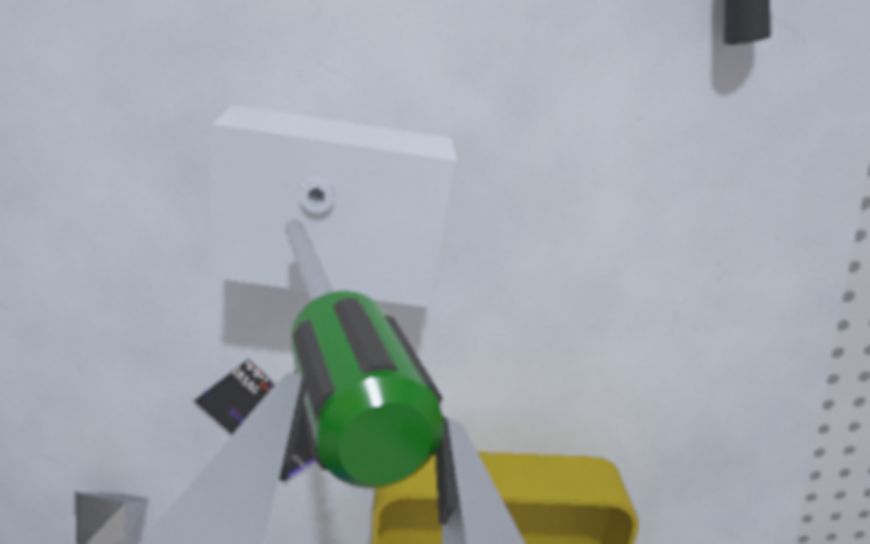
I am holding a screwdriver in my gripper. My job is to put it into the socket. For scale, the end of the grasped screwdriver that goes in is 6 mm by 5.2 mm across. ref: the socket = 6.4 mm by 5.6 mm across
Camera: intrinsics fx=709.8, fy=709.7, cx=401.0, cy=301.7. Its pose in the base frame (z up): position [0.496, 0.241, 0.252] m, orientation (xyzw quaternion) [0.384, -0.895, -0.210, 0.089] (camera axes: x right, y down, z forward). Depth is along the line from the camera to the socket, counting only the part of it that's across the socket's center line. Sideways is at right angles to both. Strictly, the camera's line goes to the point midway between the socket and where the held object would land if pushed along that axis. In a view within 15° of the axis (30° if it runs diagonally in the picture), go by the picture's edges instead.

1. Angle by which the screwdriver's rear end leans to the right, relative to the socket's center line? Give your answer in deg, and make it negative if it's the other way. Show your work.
Leading end at (293, 227)
50 mm back along its center line: (317, 283)
If it were straight, that would be at (265, 297)
The difference has a component of 43.6 px to the right
At about 4.06 px/mm, that's 43.6 / 4.06 = 10.7 mm
Its rear end leans asin(10.7 / 50) = 12° that way, so its leading end points to the left
Answer: 12

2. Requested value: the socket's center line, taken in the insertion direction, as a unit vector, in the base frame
[0.00, 0.00, -1.00]

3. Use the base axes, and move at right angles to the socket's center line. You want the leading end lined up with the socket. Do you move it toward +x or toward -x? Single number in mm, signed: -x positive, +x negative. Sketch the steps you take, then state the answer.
Move to the right ≈ 3.2 mm, along [-0.92, -0.40, 0.00]
Move away from the viewer ≈ -8.6 mm, along [-0.40, 0.92, 0.00]
x: 3.2 × -0.92 + -8.6 × -0.4 = 0.5 mm
Answer: -0.5

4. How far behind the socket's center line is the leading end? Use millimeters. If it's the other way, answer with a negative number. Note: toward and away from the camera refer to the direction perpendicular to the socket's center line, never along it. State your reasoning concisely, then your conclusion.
Leading end at (293, 227), socket at (316, 196)
Gap along the axis ≈ 10.6 mm
Pushed straight in, it lands at (298, 216)
Its miss has a component of 24.9 px away from the viewer
Scale that way ≈ 2.91 px/mm
Offset = 24.9 / 2.91 = 8.6 mm
Answer: 8.6

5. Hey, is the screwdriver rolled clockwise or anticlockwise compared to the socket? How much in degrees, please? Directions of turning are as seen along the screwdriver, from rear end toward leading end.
Can't tell exactly from this view: somewhere between 8 degrees clockwise and 21 degrees anticlockwise. I'd look again from closer, or from another side.

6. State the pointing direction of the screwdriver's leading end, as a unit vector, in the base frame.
[0.13, 0.23, -0.96]

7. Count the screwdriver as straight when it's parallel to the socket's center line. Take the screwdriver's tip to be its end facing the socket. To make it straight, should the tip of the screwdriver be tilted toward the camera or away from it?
The tip should be tilted 9° toward the camera.

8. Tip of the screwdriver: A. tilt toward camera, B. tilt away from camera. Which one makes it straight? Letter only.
A

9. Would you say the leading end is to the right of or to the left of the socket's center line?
Left

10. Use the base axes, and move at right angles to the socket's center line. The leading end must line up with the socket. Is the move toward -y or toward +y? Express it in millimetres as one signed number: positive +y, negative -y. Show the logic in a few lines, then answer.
Move to the right ≈ 3.2 mm, along [-0.92, -0.40, 0.00]
Move away from the viewer ≈ -8.6 mm, along [-0.40, 0.92, 0.00]
y: 3.2 × -0.4 + -8.6 × 0.92 = -9.2 mm
Answer: -9.2

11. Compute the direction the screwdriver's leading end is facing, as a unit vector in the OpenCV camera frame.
[-0.25, -0.38, 0.89]
